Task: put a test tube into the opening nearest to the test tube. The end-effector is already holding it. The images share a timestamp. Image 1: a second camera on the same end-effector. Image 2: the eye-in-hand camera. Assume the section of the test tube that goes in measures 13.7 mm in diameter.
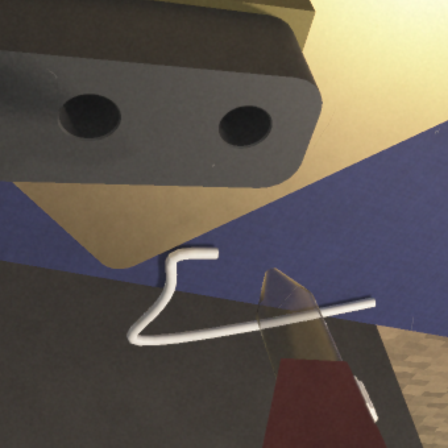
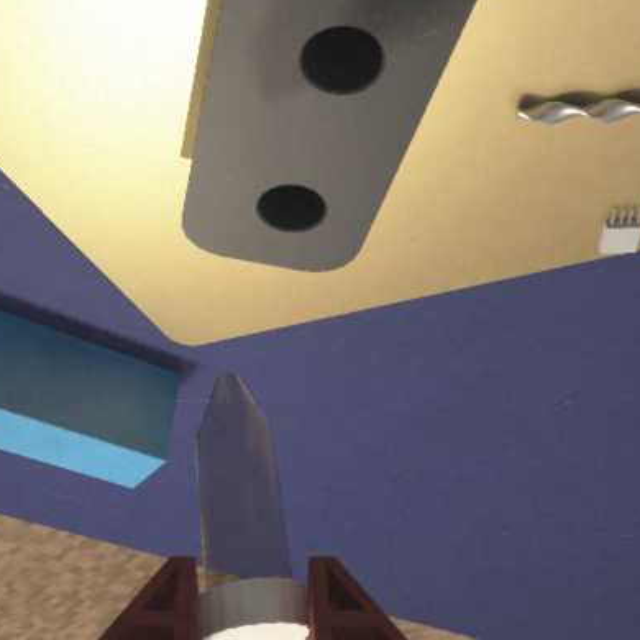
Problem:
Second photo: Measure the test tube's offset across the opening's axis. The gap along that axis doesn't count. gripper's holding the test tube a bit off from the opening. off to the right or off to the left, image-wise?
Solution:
to the left
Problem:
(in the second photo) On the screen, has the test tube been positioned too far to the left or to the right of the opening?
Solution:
It has been positioned too far to the left.
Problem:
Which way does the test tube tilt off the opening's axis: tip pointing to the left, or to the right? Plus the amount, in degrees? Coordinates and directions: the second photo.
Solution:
11° left
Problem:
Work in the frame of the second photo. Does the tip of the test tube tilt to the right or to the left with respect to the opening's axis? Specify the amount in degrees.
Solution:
11° left
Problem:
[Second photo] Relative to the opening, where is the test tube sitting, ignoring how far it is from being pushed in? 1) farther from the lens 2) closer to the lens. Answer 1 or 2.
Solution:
2
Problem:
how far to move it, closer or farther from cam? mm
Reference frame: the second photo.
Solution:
farther, 1 mm
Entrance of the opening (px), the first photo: [244, 127]
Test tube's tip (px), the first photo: [271, 273]
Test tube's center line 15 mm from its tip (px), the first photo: [289, 318]
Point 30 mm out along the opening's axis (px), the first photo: [268, 206]
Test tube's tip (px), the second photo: [227, 376]
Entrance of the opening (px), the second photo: [291, 209]
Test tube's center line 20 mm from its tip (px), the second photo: [238, 481]
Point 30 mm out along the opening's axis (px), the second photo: [283, 325]
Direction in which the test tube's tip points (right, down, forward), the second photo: [-0.11, -0.79, 0.61]
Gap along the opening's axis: 43 mm
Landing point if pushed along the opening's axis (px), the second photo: [248, 202]
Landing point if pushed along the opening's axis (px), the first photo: [239, 153]
